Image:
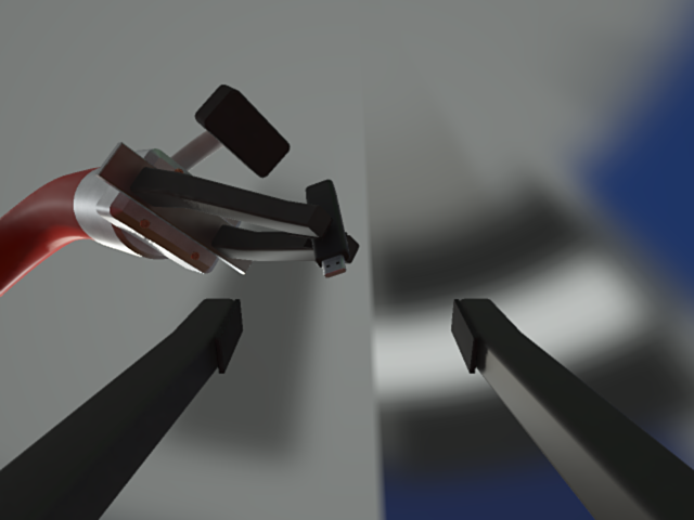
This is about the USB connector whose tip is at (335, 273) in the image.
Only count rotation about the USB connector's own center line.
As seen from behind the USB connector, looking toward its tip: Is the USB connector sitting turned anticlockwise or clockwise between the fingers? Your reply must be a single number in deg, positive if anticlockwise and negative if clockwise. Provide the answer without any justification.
16
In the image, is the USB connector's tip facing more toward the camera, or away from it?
Toward
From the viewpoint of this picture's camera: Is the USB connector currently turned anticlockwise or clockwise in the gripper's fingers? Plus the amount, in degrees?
16° clockwise
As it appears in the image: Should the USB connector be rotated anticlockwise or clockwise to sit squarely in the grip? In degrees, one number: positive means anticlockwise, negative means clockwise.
16
